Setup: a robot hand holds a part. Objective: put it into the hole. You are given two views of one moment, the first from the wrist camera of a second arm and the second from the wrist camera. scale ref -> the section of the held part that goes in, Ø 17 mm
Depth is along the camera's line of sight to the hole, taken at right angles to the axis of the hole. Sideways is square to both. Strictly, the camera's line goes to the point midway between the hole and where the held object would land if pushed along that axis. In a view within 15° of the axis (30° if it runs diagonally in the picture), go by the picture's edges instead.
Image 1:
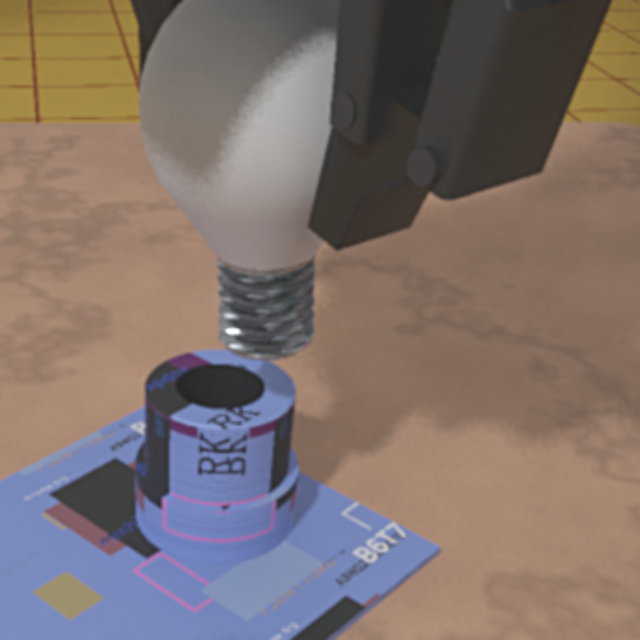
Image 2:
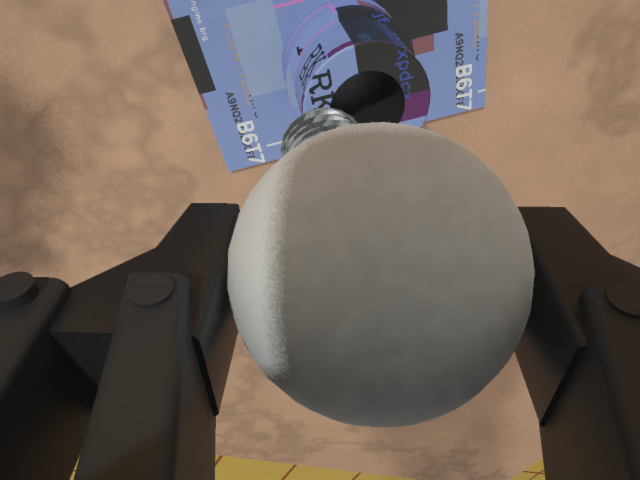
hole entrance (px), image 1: (220, 385)
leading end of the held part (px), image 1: (266, 338)
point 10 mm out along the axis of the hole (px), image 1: (222, 339)
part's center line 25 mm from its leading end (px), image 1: (265, 201)
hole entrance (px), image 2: (367, 109)
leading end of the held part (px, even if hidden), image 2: (321, 146)
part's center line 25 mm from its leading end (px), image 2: (350, 214)
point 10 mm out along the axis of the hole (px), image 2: (378, 129)
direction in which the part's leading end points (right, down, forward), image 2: [-0.17, -0.58, 0.80]
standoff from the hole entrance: 16 mm
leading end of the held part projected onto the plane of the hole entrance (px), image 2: (310, 111)
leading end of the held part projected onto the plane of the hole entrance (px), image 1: (260, 416)

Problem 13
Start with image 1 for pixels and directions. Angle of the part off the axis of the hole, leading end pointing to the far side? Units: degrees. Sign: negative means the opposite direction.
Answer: 1

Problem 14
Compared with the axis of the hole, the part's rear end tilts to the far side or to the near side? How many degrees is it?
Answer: 1° to the near side

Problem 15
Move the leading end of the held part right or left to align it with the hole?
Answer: left

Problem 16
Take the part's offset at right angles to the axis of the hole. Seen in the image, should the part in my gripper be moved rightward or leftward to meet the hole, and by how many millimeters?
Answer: Leftward, 8 mm

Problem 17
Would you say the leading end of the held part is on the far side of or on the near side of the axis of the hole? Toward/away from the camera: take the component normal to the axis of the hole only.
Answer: near side

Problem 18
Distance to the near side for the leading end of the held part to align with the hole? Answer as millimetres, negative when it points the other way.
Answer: -10

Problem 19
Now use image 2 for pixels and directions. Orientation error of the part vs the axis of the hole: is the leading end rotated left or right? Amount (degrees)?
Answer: 3° left

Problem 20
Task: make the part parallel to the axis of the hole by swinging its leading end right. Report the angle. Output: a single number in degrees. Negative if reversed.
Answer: 3
